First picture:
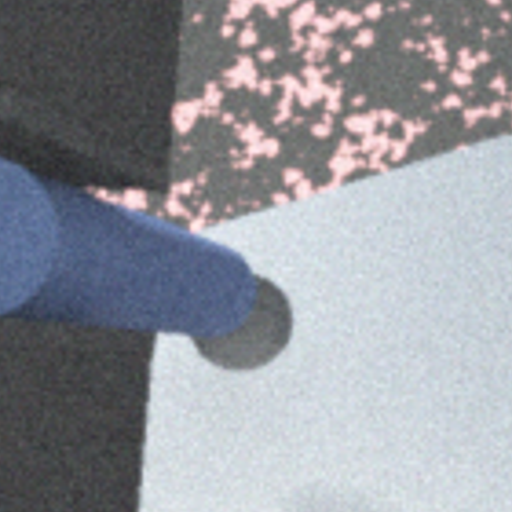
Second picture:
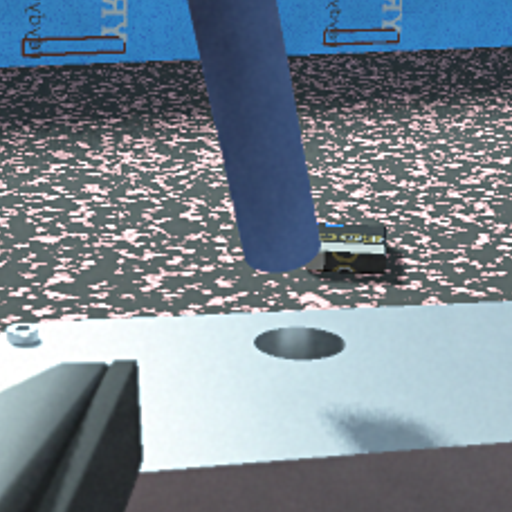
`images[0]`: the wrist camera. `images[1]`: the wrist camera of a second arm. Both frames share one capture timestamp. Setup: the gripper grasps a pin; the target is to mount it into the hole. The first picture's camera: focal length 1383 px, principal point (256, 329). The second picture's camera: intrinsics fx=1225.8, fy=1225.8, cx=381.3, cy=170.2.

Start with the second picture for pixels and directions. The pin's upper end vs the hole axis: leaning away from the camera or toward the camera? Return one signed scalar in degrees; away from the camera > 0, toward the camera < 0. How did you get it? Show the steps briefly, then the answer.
If it were straight, the pin would be seen about 73° from end-on
It's seen about 56° from end-on
Its upper end leans 73 - 56 = 17° toward the camera, so its lower end points away from the camera
Answer: -17

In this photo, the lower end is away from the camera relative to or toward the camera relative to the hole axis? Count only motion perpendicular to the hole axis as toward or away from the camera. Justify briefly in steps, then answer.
The second picture: lower end at (282, 249), hole at (299, 343)
The first picture: lower end at (209, 290), hole at (240, 321)
Let g be the gap along the axis, d the offset away from the second picture's camera, and s the offset to the right in the second picture
s ≈ -2.7 mm
In the second picture it looks 11.7 mm out along the axis: 0.93 g + 0.36 d = 11.7
In the first picture it looks 3.6 mm out along the axis: 0.36 g + 0.93 d - 0.04 s = 3.6
Solving: g = 13.1 mm, d = -1.3 mm
Answer: Toward

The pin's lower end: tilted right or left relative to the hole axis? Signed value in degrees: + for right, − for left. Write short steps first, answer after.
Lower end at (282, 249)
30 mm back along its center line: (239, 37)
If it were straight, that would be at (291, 14)
The difference has a component of 48.5 px left
At about 8.46 px/mm, that's 48.5 / 8.46 = 5.7 mm
Its upper end leans asin(5.7 / 30) = 11° that way, so its lower end points right
Answer: 11
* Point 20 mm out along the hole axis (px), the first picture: (230, 249)
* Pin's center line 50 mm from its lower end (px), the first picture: (39, 250)
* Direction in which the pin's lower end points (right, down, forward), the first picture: [0.20, 0.03, 0.98]
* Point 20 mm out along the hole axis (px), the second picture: (305, 195)
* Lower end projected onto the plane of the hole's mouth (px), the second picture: (279, 345)
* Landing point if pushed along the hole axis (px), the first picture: (218, 333)
